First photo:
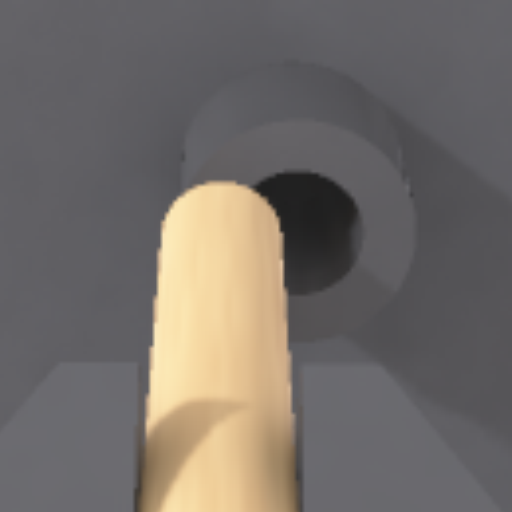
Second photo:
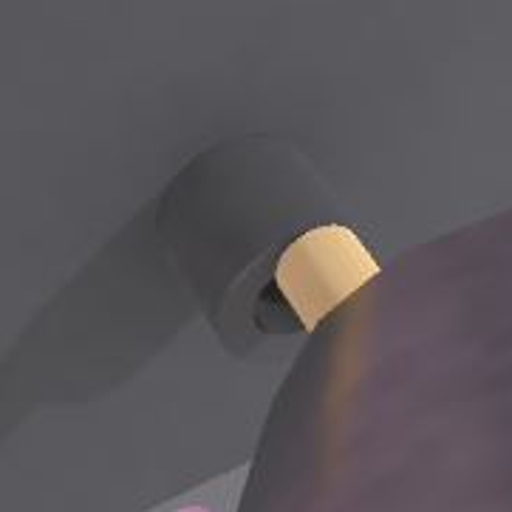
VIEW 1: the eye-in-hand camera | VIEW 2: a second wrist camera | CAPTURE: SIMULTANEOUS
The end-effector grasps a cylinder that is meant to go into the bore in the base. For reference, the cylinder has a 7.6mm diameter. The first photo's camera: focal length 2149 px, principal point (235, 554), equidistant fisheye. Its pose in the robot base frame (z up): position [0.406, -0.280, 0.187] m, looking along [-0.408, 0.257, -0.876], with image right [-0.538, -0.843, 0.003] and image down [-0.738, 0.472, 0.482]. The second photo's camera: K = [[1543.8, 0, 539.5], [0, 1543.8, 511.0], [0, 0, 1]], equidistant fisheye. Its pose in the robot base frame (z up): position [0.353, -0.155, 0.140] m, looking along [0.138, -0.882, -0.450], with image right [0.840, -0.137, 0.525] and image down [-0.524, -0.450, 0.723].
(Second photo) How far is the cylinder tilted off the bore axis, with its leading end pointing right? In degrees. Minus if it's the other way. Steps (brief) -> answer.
Leading end at (313, 255)
10 mm back along its center line: (368, 335)
If it were straight, that would be at (368, 335)
The difference has a component of 0.0 px right
At about 12.6 px/mm, that's 0.0 / 12.6 = 0.0 mm
Its back end leans asin(0.0 / 10) = 0° that way
Answer: 0
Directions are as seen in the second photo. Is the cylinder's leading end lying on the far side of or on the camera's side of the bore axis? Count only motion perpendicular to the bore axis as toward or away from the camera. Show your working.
The second photo: leading end at (313, 255), bore at (298, 297)
The first photo: leading end at (221, 234), bore at (297, 233)
Let g be the gap along the axis, d the offset away from the second photo's camera, and s the offset to the right in the second photo
s ≈ 3.0 mm
In the second photo it looks -2.2 mm out along the axis: 0.78 g + 0.62 d - 0.01 s = -2.2
In the first photo it looks -4.8 mm across the axis (right is positive): 0.83 d - 0.56 s = -4.8
Solving: g = 0.2 mm, d = -3.8 mm
Answer: Camera's side
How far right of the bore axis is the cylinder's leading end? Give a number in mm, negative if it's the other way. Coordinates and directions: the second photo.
3.0
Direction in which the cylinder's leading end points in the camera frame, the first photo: [0.00, -0.48, 0.88]
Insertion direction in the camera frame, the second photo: [-0.52, -0.72, 0.45]
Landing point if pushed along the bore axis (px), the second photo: (312, 254)
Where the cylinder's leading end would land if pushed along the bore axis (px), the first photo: (221, 233)
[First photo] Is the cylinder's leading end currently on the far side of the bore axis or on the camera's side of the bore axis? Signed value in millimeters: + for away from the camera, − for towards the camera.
-0.2
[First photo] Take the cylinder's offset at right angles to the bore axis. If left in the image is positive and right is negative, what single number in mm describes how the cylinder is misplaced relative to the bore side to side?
+4.8 mm
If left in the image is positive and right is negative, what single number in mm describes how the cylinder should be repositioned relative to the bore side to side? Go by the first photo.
-4.8 mm
